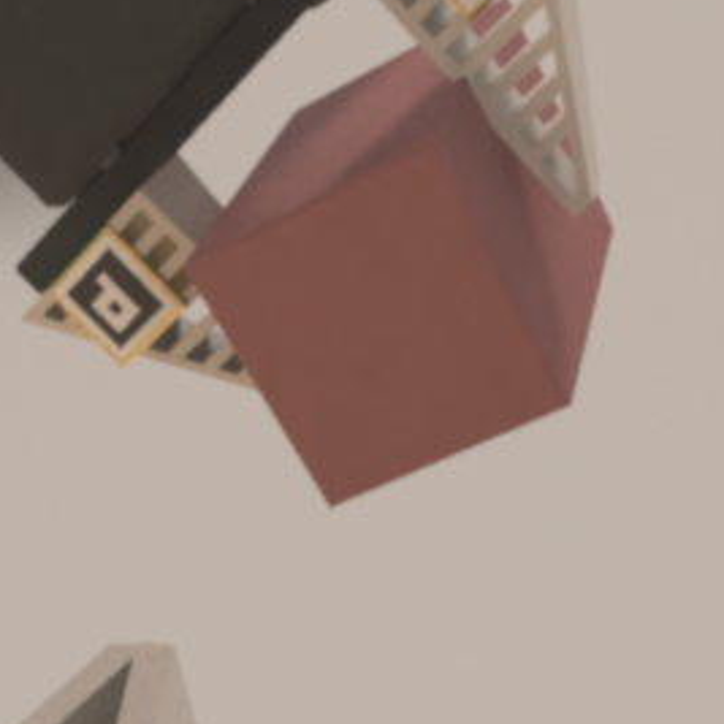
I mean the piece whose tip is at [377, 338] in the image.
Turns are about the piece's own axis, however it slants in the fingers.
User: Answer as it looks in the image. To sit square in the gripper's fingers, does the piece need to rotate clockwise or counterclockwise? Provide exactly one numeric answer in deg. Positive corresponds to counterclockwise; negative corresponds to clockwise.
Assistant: 16
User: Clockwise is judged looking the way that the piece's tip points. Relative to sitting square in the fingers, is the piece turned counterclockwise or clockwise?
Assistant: counterclockwise
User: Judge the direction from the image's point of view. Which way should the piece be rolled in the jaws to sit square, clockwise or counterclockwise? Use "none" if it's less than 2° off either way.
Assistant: counterclockwise
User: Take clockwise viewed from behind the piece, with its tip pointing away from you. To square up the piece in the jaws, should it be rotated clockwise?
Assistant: yes
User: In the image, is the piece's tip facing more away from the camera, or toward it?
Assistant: toward
